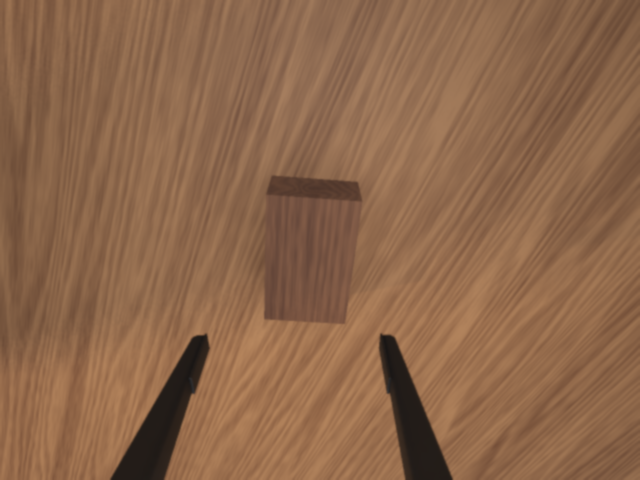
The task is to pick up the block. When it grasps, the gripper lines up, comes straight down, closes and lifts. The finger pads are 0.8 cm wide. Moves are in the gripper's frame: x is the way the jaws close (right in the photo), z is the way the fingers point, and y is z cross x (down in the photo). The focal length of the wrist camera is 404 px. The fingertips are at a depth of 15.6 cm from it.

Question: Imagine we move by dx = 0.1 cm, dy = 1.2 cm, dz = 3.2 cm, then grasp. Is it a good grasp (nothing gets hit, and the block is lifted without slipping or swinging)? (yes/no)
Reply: no

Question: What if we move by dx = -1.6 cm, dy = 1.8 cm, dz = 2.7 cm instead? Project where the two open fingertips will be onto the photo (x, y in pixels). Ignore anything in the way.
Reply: [193, 329] and [334, 329]

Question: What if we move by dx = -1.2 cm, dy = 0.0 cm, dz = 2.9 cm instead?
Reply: [198, 295] and [344, 294]

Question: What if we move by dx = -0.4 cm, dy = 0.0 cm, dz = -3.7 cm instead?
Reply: [166, 426] and [381, 426]

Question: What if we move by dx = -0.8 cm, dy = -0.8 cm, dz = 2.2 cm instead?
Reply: [198, 289] and [354, 288]

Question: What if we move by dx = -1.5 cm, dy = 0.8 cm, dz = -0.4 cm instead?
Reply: [169, 363] and [339, 363]

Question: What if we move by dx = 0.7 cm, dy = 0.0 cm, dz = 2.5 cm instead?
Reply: [238, 300] and [387, 300]
